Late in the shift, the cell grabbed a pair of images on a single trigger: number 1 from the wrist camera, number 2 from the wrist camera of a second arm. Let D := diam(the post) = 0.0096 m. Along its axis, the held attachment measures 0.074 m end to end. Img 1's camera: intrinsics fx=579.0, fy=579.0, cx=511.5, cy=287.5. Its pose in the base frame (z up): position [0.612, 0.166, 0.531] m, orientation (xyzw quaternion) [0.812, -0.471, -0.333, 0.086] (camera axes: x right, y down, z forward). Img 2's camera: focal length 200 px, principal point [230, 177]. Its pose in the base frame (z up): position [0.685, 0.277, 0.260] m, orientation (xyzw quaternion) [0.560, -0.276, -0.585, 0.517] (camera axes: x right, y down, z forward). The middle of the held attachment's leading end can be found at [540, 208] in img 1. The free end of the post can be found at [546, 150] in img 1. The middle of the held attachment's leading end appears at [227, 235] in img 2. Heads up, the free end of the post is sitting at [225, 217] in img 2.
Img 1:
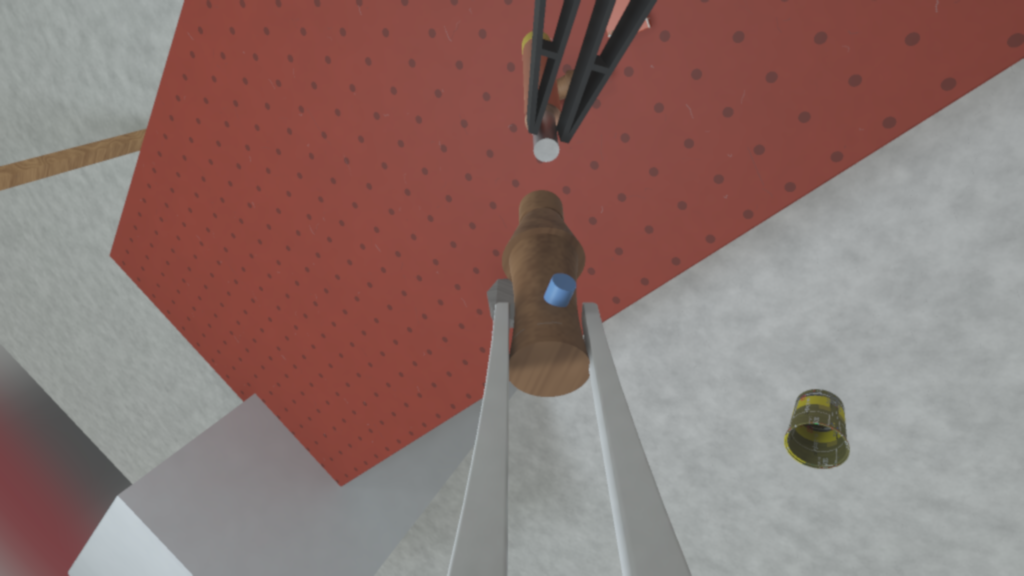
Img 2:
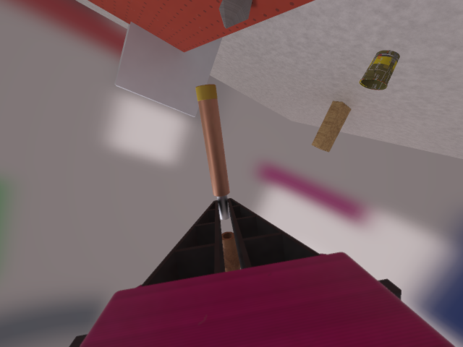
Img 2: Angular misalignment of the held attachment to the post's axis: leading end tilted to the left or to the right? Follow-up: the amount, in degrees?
Right, 1 degree

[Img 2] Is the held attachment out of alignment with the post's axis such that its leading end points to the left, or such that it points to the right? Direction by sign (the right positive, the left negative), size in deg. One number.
+1

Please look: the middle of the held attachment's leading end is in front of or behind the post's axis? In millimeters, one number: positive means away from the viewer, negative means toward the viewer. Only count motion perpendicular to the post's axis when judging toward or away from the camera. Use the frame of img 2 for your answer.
+8.8

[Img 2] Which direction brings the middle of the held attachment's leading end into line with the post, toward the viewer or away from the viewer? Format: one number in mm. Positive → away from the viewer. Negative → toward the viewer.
-8.8
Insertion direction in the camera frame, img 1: [0.00, -0.66, 0.75]
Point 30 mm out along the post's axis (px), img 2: [229, 243]
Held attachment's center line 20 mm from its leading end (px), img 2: [229, 251]
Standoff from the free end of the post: 26.4 mm
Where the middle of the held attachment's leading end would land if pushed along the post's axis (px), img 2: [224, 212]
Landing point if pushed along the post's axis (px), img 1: [538, 170]
